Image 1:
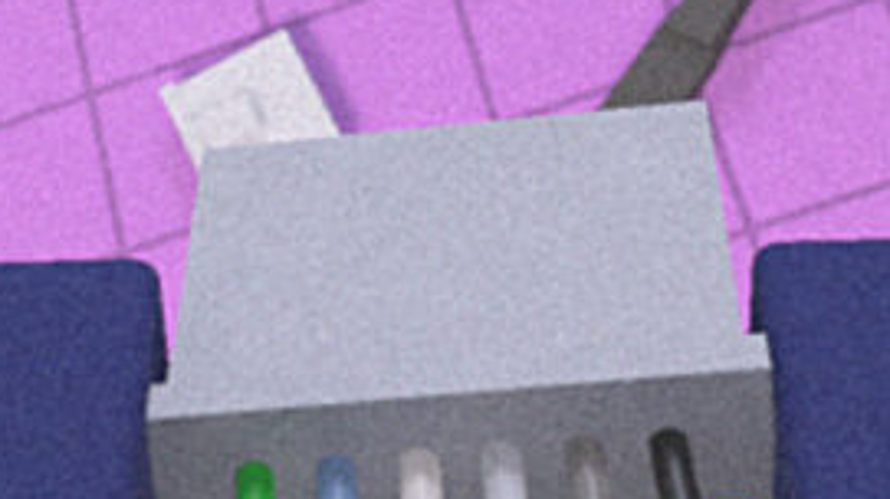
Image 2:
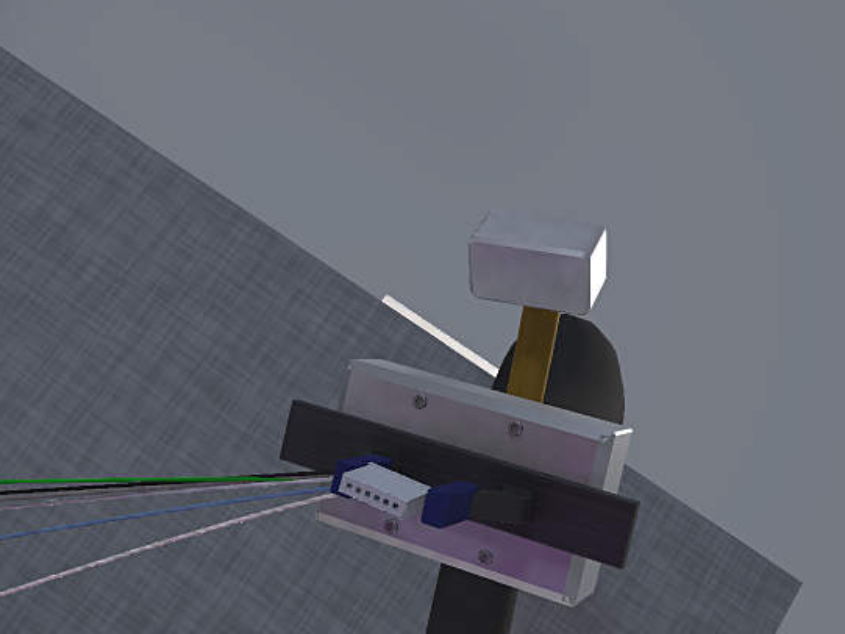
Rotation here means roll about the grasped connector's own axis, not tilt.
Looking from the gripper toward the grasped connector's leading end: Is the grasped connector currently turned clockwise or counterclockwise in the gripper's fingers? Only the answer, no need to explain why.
counterclockwise
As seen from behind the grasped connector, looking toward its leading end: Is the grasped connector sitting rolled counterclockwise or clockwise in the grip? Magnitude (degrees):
counterclockwise, 5°
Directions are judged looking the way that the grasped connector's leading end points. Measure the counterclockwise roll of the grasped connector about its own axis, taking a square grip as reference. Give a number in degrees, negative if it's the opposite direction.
5
